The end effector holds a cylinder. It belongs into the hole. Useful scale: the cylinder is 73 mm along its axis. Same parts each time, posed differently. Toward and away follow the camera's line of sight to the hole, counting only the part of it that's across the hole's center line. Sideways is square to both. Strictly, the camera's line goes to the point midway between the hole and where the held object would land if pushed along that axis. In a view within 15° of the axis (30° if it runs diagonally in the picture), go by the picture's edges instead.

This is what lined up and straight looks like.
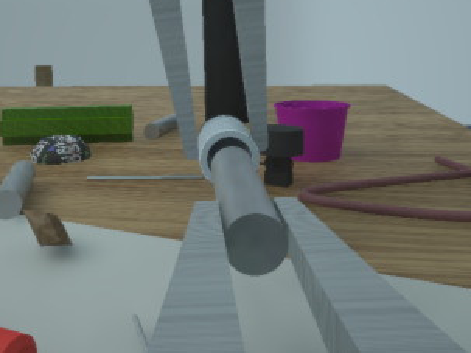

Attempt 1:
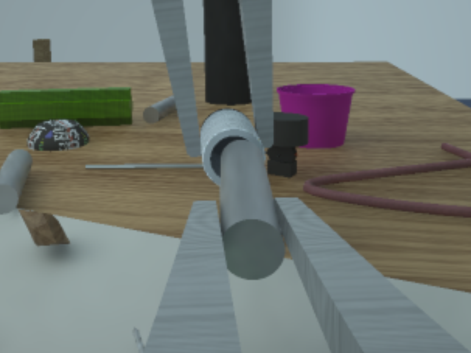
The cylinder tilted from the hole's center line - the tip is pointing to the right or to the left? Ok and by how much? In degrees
Right, 3.6°
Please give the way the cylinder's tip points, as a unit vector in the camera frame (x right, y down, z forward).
[0.07, -0.17, 0.98]

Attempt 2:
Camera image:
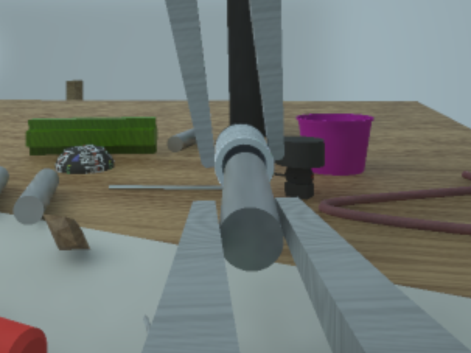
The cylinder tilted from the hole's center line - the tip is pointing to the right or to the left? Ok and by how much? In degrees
Right, 1.8°
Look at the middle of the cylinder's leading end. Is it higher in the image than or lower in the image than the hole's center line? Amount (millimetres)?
Higher, 0.5 mm
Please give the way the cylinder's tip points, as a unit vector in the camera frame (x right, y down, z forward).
[0.09, -0.06, 0.99]

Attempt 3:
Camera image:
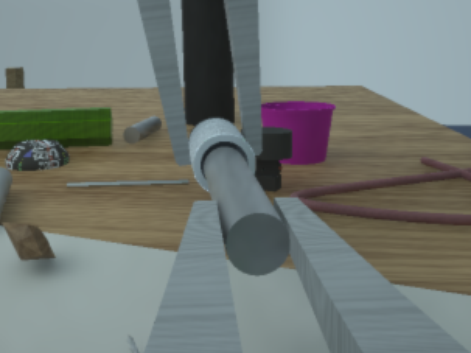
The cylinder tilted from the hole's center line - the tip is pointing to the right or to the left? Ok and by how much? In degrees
Right, 0.3°
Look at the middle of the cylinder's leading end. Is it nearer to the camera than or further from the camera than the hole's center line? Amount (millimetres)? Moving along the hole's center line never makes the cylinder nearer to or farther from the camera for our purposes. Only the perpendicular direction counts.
Further, 0.9 mm
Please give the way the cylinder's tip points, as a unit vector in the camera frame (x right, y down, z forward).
[-0.04, -0.11, 0.99]

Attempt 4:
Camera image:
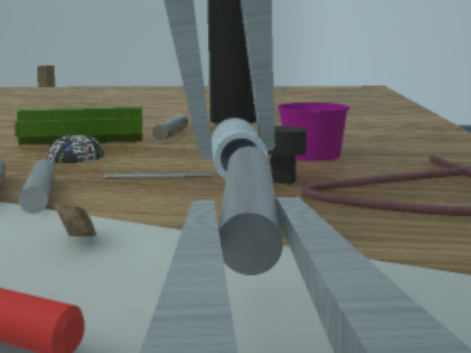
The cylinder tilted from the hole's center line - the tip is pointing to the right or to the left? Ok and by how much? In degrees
Right, 6.3°
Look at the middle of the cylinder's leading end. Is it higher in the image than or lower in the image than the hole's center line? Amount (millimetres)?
Higher, 5.7 mm
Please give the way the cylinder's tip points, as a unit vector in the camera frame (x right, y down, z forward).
[0.12, -0.11, 0.99]

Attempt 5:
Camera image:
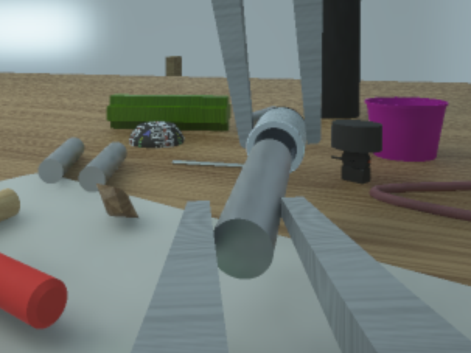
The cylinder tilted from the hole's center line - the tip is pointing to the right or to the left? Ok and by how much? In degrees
Left, 0.1°
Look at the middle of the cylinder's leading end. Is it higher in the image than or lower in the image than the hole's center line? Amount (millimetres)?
Higher, 1.8 mm
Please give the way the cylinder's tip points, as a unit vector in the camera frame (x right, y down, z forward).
[0.25, -0.18, 0.95]

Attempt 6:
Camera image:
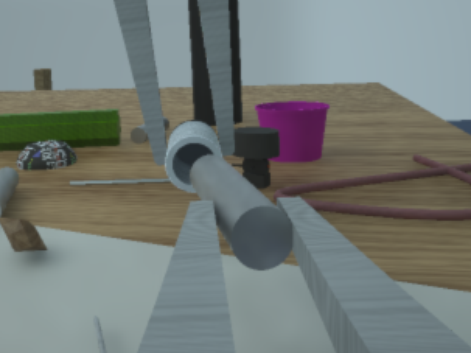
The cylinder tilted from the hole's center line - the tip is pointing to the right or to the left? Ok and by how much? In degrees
Left, 7.9°
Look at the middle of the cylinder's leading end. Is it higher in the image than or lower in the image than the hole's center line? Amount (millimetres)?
Higher, 0.6 mm
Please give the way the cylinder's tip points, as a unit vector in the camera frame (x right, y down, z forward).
[-0.13, -0.05, 0.99]

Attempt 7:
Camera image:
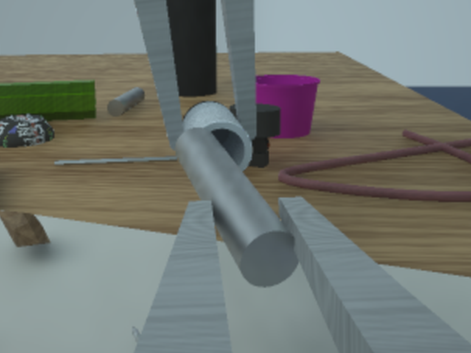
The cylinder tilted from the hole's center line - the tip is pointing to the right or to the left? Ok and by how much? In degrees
Left, 5.4°
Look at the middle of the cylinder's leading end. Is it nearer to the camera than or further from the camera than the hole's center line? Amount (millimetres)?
Nearer, 6.6 mm
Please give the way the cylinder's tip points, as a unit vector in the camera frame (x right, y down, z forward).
[-0.24, -0.28, 0.93]
